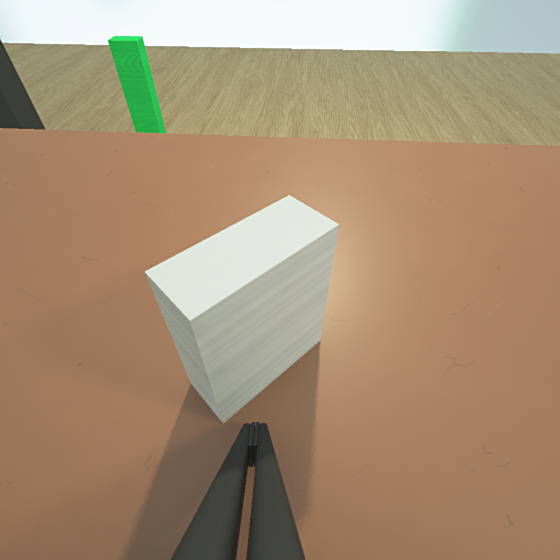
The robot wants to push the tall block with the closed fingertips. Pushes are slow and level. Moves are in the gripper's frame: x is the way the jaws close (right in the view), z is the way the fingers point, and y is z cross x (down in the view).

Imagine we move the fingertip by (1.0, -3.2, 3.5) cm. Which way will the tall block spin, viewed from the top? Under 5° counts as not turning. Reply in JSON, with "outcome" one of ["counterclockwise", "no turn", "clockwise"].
{"outcome": "counterclockwise"}
